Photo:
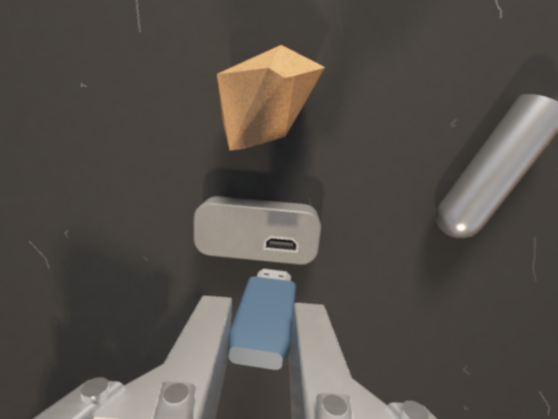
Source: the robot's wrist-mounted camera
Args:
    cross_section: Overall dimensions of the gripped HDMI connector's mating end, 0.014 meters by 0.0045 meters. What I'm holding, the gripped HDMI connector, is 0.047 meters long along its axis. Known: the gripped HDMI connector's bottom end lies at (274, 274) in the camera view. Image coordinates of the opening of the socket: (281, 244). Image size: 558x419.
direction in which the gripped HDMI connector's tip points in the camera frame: [0.13, -0.33, 0.94]
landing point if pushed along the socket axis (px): (276, 257)
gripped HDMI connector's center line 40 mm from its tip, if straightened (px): (267, 334)
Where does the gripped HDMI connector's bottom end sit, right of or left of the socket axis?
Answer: left
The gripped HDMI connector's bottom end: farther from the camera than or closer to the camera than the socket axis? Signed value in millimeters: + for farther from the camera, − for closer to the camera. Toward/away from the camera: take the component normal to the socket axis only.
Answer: +7.1
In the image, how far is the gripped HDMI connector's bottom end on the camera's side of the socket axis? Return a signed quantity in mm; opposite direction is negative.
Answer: -7.1
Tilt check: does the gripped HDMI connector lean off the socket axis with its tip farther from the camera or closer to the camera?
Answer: closer
